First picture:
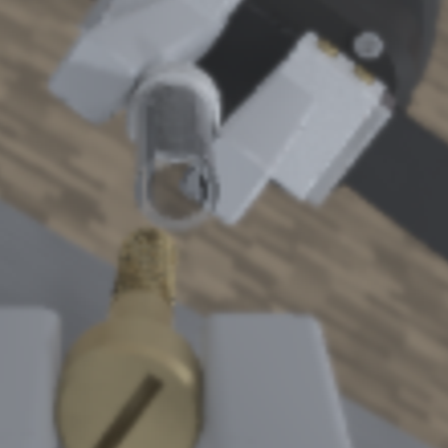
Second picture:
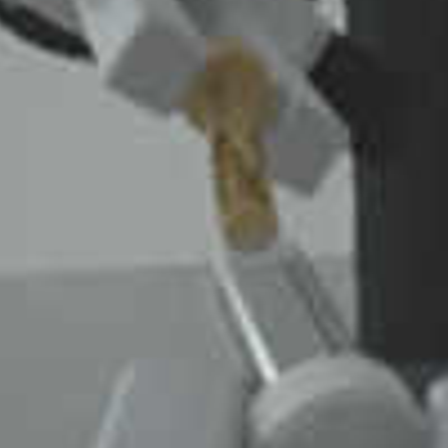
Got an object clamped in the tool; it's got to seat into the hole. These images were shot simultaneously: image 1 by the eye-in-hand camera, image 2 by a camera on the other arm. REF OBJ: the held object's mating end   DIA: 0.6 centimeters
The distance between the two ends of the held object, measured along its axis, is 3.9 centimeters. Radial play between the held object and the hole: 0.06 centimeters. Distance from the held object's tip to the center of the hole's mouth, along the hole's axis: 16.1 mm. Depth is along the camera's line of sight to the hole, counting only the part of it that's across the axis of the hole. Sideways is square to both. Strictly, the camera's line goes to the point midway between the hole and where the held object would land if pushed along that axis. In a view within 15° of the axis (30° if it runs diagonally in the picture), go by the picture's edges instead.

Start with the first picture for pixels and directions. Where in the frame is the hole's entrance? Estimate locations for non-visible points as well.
[177, 191]
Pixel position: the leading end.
[148, 252]
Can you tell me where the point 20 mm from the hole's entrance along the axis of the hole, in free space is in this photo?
[181, 269]
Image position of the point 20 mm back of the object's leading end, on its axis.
[139, 322]
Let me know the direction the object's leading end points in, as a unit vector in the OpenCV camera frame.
[0.06, -0.24, 0.97]
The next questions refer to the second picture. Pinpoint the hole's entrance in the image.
[256, 285]
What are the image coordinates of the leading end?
[250, 230]
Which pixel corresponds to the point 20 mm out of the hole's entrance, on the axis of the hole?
[216, 201]
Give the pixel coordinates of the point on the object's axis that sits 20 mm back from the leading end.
[235, 145]
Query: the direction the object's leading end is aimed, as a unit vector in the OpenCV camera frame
[0.13, 0.45, -0.89]
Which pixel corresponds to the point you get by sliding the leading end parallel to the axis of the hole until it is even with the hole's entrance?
[287, 301]
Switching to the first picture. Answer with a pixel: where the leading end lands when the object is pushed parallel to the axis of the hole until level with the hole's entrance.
[148, 191]
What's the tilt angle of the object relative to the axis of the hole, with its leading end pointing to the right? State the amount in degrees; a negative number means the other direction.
+2
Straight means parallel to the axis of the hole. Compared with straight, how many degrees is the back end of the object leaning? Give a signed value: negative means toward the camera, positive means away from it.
-8°
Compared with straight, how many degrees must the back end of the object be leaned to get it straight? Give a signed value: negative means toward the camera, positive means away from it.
+8°
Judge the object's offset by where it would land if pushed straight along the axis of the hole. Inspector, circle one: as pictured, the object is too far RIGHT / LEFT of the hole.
Left
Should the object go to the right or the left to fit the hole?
It should go to the right.
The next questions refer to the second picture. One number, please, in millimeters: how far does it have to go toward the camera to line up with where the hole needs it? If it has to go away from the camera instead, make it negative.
+3 mm
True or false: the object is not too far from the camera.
False
